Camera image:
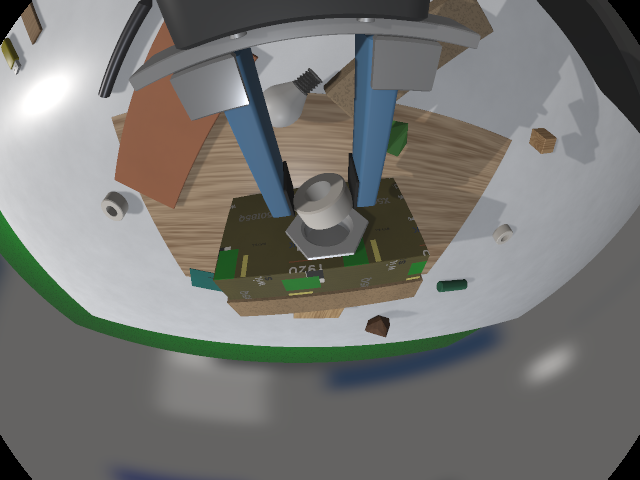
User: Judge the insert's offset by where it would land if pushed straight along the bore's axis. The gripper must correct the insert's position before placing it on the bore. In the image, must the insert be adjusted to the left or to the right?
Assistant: To the left
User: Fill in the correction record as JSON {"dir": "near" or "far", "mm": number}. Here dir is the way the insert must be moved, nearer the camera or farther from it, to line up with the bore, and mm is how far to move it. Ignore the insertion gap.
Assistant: {"dir": "far", "mm": 8.0}
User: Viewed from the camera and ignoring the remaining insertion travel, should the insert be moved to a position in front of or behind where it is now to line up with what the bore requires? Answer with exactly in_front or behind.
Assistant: behind
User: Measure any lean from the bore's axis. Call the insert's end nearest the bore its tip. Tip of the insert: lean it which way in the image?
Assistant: Left
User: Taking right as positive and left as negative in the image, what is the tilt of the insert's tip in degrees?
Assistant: 19°
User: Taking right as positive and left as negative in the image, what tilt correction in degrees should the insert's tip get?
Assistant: -19°
